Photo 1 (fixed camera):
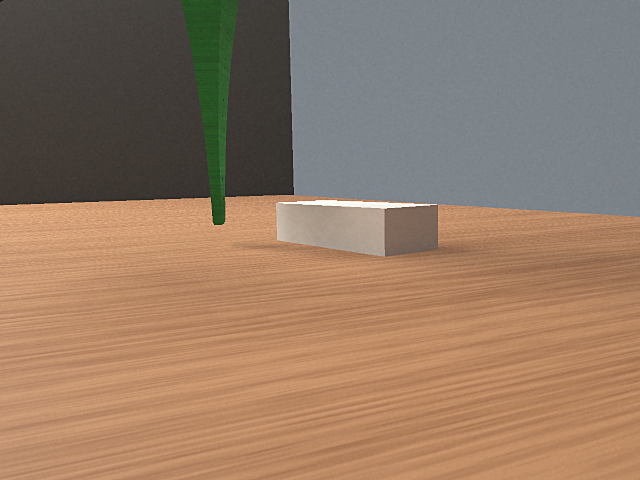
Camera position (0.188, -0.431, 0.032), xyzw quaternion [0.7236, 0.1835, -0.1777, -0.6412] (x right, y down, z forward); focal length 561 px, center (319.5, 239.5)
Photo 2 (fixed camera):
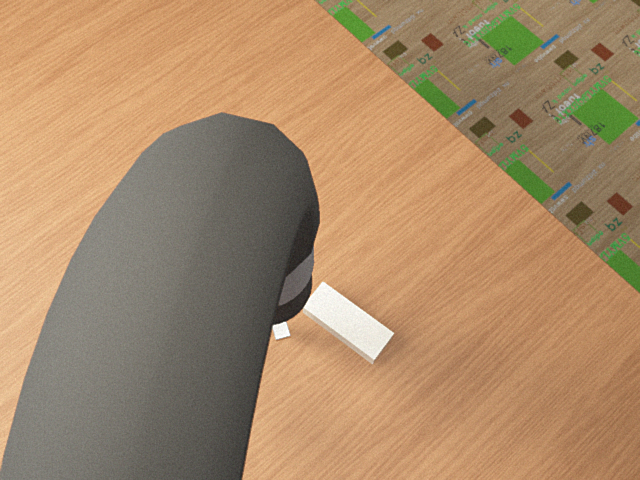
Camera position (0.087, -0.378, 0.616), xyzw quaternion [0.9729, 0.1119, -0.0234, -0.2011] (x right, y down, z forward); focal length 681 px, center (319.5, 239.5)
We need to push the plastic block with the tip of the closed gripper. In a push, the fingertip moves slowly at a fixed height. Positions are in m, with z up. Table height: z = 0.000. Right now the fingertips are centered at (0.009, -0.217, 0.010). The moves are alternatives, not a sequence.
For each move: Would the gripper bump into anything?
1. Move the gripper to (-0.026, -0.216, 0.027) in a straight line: No.
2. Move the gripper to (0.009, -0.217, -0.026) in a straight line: Yes.
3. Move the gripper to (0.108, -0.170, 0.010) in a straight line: Yes.
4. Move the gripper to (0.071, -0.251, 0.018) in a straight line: No.
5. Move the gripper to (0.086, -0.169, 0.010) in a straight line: Yes.
